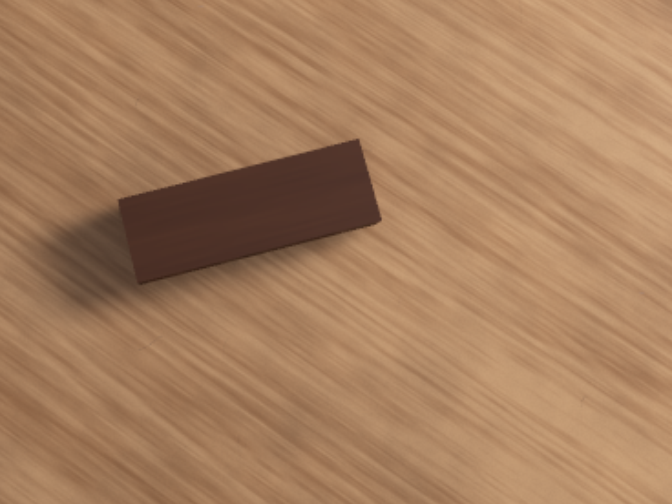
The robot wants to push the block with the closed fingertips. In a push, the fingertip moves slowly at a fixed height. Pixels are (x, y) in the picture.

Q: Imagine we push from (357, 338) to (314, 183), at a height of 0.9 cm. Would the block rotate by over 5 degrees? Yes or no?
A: Yes
